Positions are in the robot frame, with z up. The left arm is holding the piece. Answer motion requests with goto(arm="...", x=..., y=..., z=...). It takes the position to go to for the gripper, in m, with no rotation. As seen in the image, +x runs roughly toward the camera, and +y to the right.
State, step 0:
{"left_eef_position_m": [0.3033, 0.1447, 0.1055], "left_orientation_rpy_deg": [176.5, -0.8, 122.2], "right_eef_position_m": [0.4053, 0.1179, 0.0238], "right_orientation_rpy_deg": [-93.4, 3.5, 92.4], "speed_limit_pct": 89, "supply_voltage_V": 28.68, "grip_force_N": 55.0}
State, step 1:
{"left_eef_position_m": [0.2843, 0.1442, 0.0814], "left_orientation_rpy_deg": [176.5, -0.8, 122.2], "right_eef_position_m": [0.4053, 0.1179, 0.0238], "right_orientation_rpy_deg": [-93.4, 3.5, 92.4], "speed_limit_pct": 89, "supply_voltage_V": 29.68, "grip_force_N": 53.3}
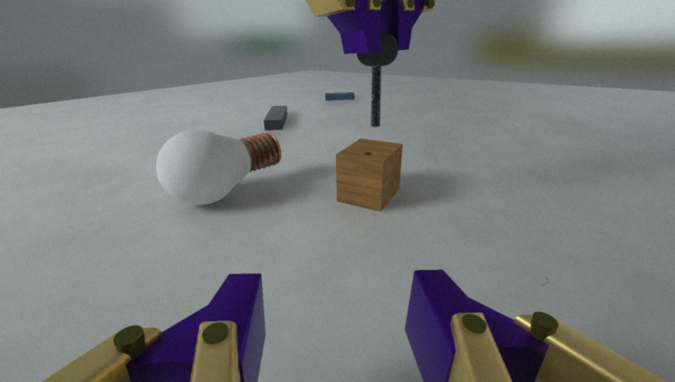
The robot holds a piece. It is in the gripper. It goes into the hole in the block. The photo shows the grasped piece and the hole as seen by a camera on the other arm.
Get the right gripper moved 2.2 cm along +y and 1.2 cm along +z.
goto(arm="right", x=0.4053, y=0.1399, z=0.0358)
